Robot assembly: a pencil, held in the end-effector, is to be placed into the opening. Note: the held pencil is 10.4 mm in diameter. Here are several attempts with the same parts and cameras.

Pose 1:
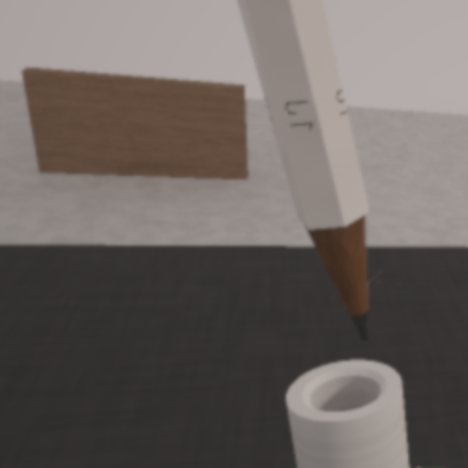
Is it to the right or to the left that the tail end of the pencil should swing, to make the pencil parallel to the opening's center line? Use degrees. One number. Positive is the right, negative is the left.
7

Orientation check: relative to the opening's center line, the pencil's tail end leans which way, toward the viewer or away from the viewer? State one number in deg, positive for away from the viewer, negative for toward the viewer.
-4

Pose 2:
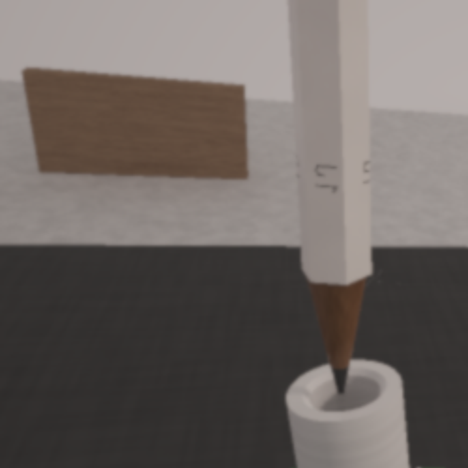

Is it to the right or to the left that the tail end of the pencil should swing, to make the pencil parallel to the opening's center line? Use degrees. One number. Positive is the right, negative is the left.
-4

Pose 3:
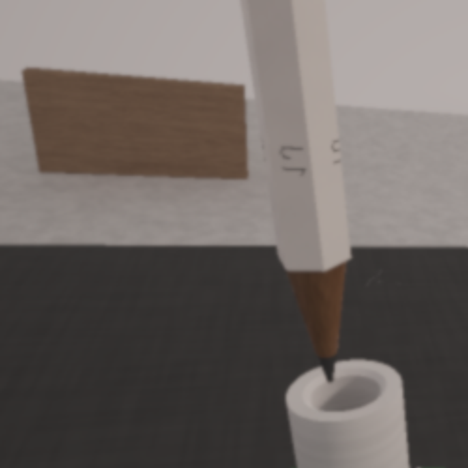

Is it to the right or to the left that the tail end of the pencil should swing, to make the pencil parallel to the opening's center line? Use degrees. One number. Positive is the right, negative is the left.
0

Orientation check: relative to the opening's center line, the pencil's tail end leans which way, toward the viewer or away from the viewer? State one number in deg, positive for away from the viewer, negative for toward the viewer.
-3

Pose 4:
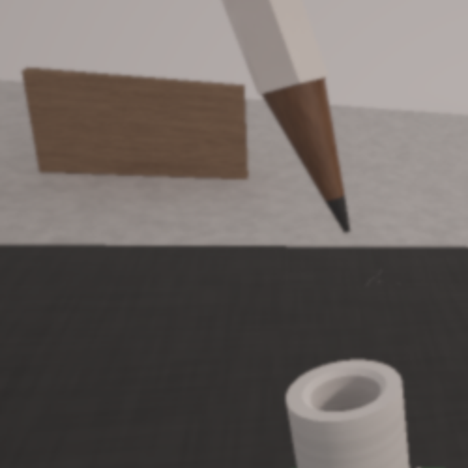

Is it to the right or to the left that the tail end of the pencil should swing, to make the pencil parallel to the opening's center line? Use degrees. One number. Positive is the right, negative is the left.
13

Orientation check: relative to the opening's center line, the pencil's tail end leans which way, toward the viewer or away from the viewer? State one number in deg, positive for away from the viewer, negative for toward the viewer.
9

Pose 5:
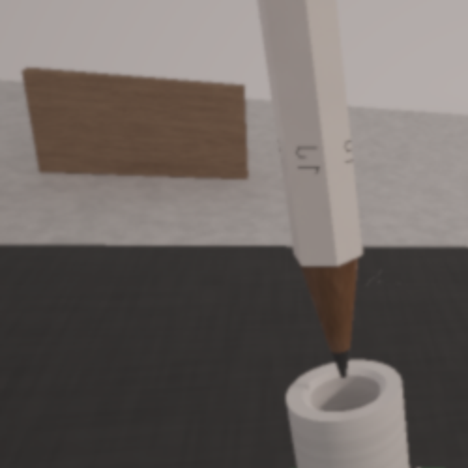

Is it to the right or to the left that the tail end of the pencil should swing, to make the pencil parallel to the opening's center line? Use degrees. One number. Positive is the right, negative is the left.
0

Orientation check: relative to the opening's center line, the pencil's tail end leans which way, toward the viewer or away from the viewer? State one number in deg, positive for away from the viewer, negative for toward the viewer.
0

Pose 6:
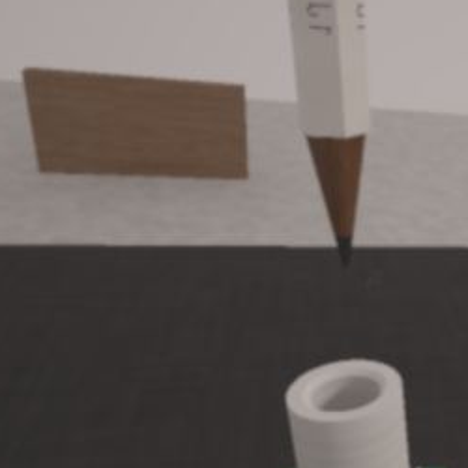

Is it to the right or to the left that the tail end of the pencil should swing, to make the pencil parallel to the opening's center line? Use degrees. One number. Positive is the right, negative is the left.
-2

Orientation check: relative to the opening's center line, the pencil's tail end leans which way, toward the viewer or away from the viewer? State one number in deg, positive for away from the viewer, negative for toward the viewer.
-1

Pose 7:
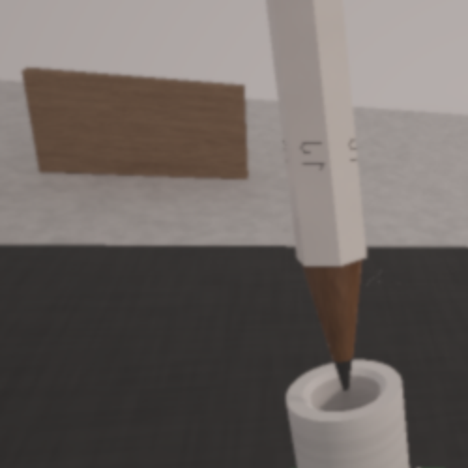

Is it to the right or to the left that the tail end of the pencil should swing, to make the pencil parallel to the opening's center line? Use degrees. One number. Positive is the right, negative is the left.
-1

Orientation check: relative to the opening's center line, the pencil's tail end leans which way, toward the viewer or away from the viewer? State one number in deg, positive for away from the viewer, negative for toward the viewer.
7

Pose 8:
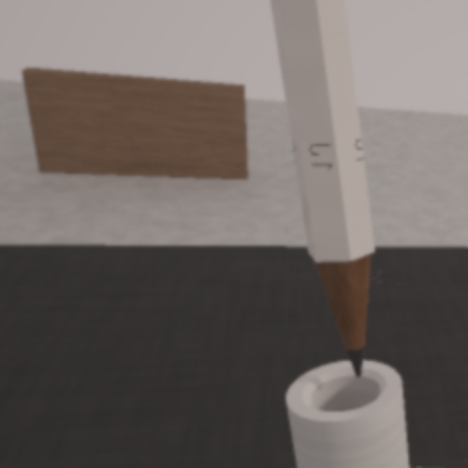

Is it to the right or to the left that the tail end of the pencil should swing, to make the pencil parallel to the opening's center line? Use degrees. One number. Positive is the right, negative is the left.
1

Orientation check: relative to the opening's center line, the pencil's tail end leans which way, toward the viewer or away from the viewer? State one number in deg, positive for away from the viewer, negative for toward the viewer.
5
